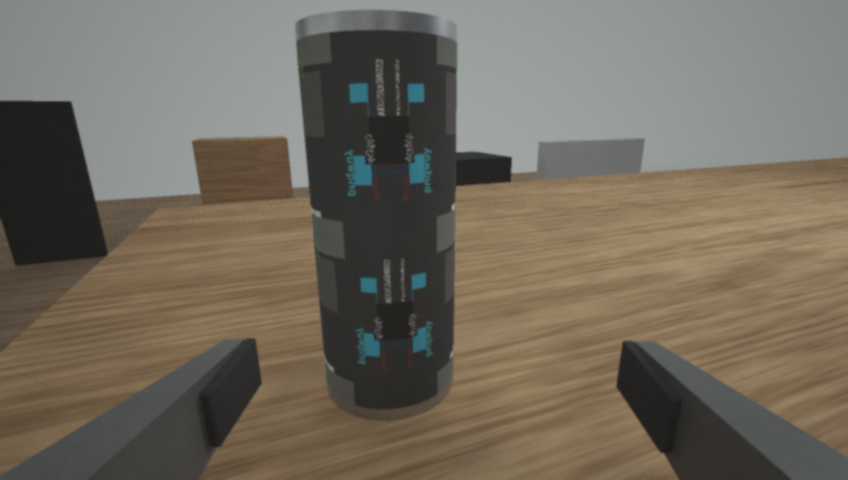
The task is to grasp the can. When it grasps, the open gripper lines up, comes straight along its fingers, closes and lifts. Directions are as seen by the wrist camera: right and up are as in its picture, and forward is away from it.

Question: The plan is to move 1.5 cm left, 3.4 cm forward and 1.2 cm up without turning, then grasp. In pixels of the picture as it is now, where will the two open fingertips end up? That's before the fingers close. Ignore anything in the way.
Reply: [256, 295] and [527, 296]

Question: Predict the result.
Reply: It slips out as the fingers close.

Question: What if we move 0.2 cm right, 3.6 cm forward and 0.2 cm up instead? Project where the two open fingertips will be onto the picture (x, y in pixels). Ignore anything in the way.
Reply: [306, 325] and [574, 326]

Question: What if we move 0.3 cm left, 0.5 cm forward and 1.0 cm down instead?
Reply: [254, 393] and [597, 396]

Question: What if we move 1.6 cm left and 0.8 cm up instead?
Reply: [197, 331] and [554, 333]

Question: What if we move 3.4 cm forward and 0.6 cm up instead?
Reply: [299, 312] and [570, 314]

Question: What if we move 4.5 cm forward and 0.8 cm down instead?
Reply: [308, 345] and [559, 347]

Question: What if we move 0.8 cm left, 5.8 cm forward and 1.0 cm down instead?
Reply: [296, 343] and [527, 344]

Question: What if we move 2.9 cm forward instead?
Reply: [294, 335] and [576, 336]
